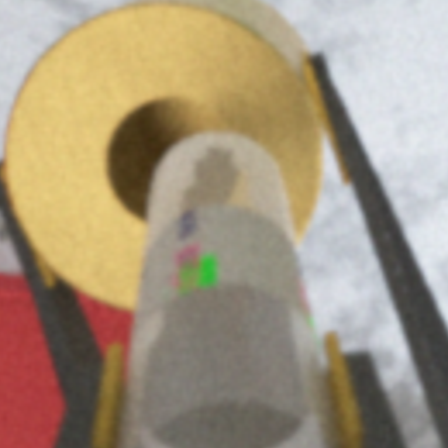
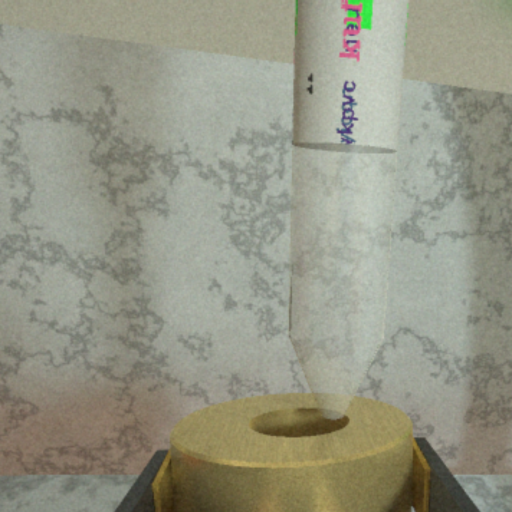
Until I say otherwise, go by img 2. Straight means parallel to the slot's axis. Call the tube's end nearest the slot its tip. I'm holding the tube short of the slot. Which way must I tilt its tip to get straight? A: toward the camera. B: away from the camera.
A
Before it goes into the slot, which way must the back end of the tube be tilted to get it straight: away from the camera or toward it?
The back end must be tilted 6° away from the camera.
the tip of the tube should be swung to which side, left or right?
right
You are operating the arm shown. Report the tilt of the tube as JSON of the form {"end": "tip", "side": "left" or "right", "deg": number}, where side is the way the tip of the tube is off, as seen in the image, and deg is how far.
{"end": "tip", "side": "left", "deg": 3}
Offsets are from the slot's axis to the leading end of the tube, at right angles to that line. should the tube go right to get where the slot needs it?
no
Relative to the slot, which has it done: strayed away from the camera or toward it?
toward
